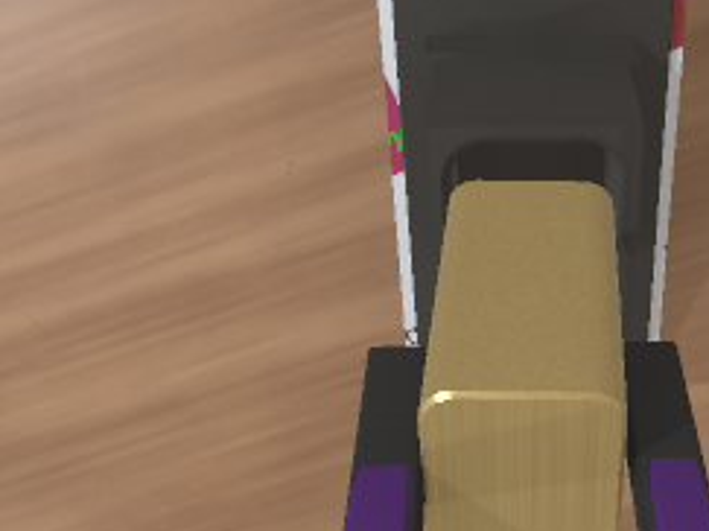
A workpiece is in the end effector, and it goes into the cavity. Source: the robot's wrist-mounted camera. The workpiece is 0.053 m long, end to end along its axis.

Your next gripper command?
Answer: Swing the workpiece's tail end 3° right and 3° toward the camera, pivoting on its leading end. Move the workpiece 8 mm away from the camera. Then guide it straight in.
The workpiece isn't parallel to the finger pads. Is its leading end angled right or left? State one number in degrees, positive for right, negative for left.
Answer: 3
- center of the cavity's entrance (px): (536, 244)
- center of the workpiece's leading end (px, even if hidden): (531, 272)
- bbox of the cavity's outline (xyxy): [449, 145, 622, 333]
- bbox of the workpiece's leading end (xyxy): [452, 181, 609, 353]
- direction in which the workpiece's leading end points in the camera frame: [-0.01, -0.63, 0.78]
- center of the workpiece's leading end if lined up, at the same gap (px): (541, 310)
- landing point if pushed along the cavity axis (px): (527, 207)
